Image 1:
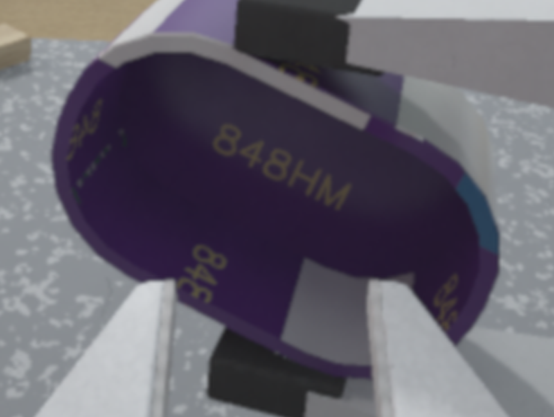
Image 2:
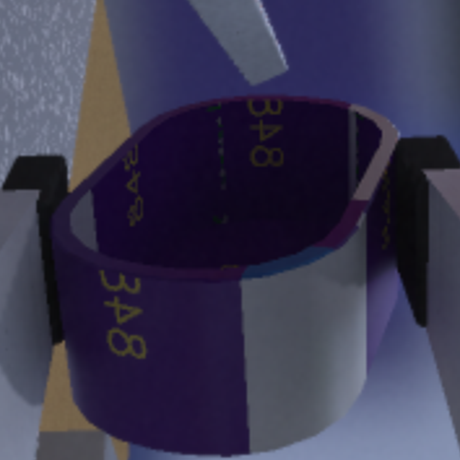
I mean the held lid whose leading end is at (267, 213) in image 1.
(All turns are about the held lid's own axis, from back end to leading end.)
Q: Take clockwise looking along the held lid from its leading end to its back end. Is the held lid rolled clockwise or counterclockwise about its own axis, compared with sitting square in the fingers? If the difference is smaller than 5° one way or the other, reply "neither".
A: clockwise
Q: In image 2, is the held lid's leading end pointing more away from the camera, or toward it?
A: toward
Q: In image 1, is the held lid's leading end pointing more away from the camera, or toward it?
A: toward
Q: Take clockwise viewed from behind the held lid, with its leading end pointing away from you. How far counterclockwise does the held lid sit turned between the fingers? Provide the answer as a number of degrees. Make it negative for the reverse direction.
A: 18.6
